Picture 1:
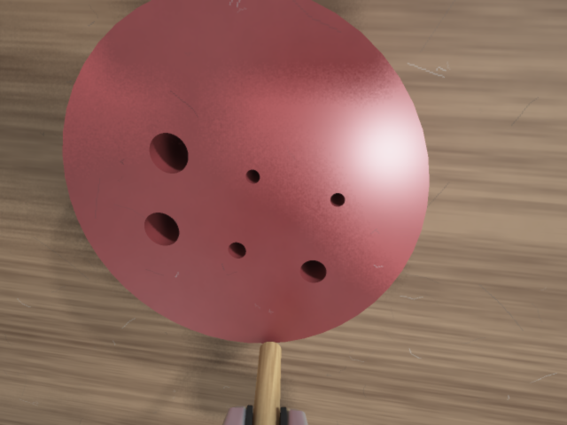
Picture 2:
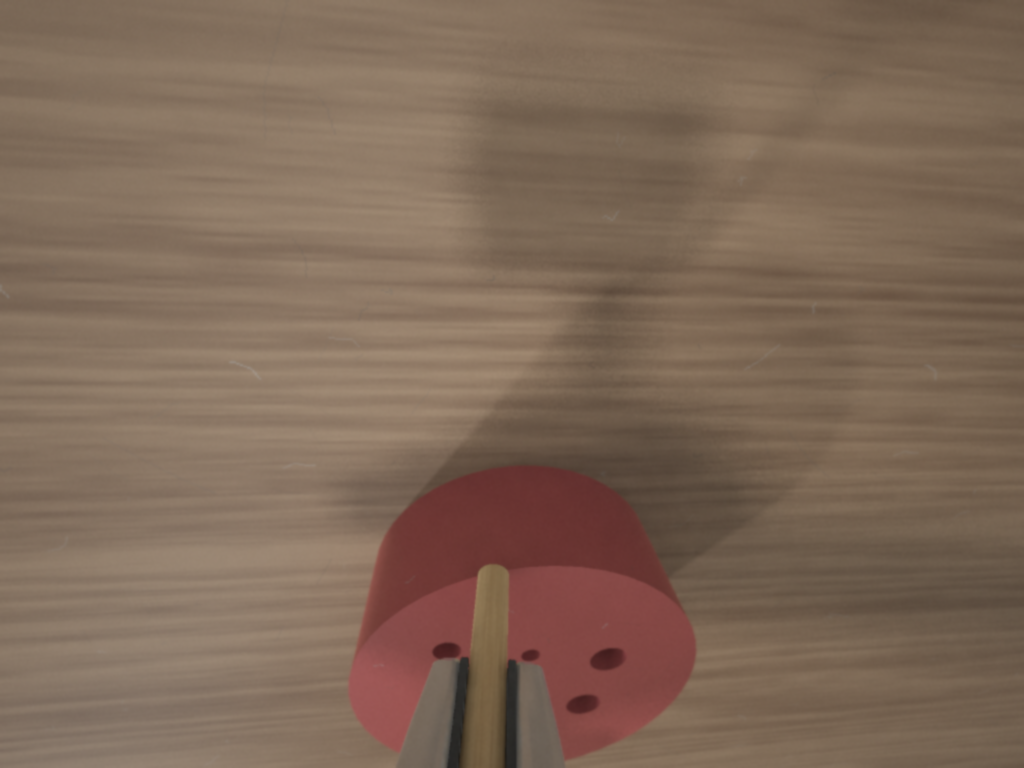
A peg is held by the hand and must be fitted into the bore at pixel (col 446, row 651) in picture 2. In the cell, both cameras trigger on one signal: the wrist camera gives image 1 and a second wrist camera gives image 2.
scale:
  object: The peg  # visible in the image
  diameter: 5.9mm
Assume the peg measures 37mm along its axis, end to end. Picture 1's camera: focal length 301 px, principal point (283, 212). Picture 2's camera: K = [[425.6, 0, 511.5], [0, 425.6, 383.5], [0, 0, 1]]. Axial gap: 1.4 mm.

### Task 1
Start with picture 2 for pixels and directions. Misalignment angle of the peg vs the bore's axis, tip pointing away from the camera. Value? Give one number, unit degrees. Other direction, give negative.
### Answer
2

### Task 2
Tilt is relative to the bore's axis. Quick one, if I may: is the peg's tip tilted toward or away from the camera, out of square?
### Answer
Away

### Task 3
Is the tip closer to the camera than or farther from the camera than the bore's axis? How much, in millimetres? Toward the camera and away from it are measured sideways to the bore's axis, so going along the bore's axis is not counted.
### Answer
25.1 mm closer

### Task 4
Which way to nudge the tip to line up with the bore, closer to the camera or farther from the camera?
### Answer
Farther

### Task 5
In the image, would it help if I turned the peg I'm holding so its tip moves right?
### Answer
No

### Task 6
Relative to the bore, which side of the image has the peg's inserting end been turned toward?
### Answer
Right

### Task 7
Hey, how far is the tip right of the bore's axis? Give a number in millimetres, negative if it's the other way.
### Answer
9.6

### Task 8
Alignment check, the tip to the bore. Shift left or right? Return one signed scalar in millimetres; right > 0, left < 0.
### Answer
-9.6
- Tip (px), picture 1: (270, 349)
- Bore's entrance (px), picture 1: (313, 271)
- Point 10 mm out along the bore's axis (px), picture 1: (311, 297)
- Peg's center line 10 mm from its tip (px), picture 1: (268, 383)
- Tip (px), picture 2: (493, 575)
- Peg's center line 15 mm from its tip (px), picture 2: (488, 653)
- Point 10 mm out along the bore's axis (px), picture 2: (444, 702)
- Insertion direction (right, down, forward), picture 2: [-0.10, -0.46, 0.89]
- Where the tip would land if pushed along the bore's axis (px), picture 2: (493, 569)
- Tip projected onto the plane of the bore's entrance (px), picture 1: (271, 345)

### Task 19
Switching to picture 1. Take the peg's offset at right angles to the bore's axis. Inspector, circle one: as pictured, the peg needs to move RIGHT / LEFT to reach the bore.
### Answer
Right

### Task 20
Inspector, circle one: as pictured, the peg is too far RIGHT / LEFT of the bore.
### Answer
Left
